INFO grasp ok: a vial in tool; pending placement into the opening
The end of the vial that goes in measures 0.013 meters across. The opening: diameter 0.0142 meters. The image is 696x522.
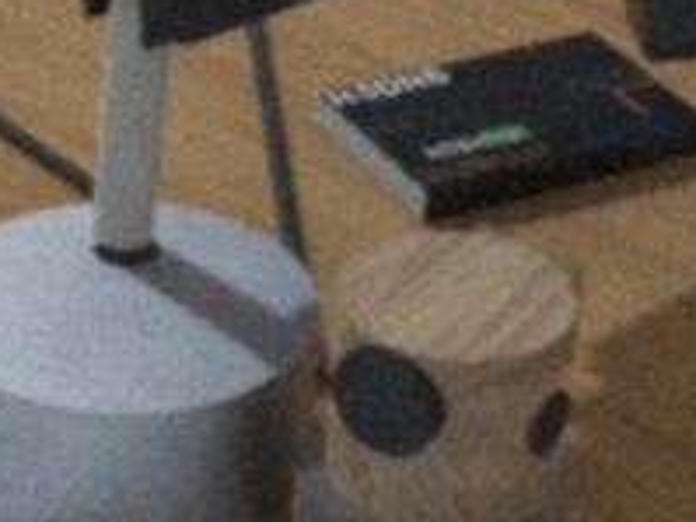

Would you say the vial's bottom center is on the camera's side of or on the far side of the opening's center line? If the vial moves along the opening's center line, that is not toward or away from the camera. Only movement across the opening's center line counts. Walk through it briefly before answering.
Bottom at [122, 237], opening at [126, 249]
Gap along the axis ≈ 1.6 mm
Pushed straight in, it lands at [122, 243]
Its miss has a component of 5.9 px away from the camera
Scale that way ≈ 2.48 px/mm
Offset = 5.9 / 2.48 = 2.4 mm
Answer: Far side
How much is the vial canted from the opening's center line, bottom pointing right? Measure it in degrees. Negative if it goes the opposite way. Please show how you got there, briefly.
Bottom at [122, 237]
30 mm back along its center line: [133, 107]
If it were straight, that would be at [122, 111]
The difference has a component of 11.2 px right
At about 4.87 px/mm, that's 11.2 / 4.87 = 2.3 mm
Its top leans asin(2.3 / 30) = 4° that way, so its bottom points left
Answer: -4
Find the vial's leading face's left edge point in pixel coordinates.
[94, 235]
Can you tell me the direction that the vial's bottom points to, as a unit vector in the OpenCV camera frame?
[-0.07, 0.84, 0.54]
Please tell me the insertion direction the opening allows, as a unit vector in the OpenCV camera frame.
[0.00, 0.80, 0.60]
